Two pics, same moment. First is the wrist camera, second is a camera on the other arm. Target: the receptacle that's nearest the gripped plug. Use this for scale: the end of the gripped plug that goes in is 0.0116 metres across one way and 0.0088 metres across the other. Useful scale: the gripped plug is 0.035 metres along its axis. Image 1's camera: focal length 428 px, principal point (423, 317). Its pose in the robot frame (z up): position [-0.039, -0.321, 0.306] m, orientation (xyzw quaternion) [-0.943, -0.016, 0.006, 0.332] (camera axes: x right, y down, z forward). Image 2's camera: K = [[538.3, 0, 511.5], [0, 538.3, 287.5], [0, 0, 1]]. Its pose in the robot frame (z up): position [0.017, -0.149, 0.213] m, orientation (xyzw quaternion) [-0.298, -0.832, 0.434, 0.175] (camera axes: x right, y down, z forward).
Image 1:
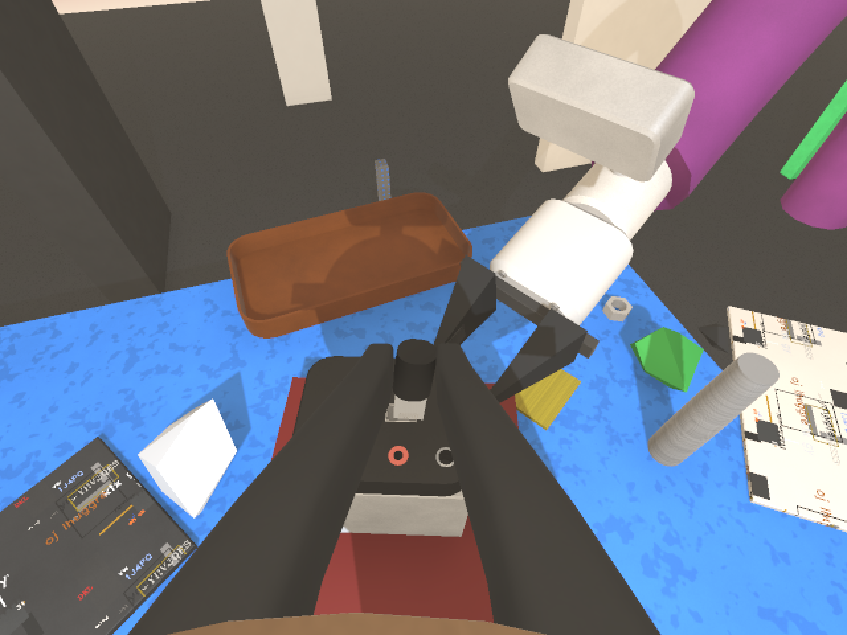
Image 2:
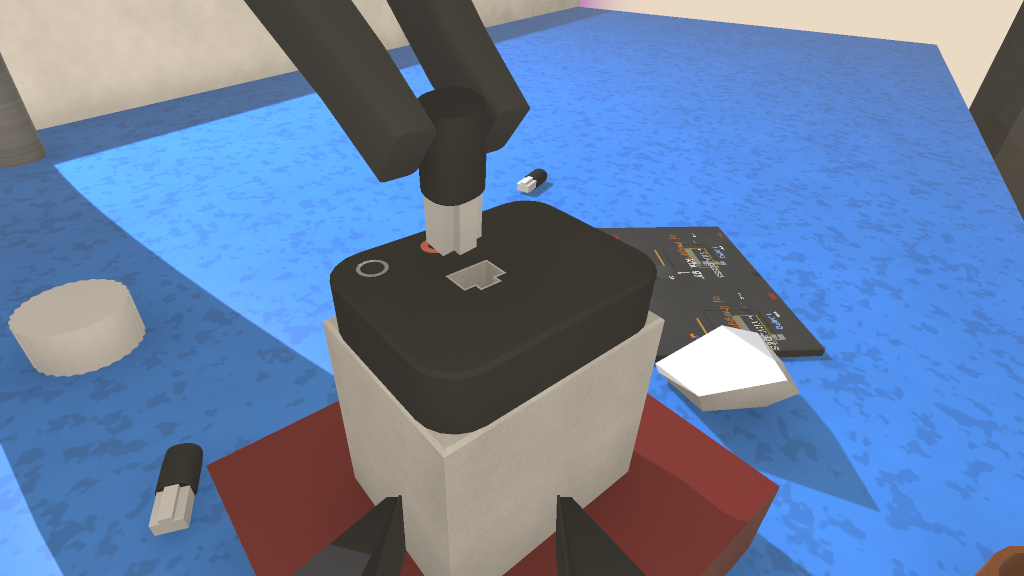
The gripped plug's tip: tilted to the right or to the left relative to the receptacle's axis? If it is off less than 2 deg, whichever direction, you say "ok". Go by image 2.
ok
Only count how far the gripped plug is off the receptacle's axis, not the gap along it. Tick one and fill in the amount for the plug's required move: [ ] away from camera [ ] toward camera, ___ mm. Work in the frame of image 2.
Toward camera, 1 mm
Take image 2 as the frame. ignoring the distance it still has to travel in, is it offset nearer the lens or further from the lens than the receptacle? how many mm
further from the lens, 1 mm
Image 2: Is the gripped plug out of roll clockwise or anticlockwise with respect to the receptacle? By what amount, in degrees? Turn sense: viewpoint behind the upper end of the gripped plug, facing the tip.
2 deg anticlockwise
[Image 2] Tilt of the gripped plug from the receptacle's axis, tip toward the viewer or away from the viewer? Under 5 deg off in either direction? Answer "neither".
Away
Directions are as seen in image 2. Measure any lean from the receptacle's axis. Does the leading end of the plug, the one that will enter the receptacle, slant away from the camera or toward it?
away
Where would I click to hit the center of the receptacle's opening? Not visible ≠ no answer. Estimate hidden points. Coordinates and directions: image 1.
(401, 413)
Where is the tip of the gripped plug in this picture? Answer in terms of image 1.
(408, 412)
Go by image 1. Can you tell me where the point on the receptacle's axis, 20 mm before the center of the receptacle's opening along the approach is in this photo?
(399, 389)
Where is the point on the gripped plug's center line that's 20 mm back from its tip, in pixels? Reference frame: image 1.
(413, 380)
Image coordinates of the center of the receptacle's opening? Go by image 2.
(476, 274)
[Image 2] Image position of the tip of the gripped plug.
(454, 239)
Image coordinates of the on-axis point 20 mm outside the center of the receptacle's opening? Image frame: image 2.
(475, 201)
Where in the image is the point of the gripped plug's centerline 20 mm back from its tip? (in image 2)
(452, 169)
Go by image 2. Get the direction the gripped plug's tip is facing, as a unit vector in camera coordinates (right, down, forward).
[-0.06, 0.70, 0.71]
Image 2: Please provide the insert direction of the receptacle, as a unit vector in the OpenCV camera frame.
[-0.03, 0.83, 0.56]
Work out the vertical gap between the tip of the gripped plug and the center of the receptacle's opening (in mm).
9
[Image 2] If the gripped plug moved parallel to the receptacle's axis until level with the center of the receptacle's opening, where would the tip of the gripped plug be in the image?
(455, 272)
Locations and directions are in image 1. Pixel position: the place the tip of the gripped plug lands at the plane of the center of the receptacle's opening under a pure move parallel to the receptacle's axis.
(408, 422)
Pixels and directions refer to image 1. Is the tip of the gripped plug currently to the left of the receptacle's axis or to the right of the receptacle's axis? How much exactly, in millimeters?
3 mm right
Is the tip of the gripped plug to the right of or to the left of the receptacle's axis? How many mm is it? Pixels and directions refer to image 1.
3 mm right
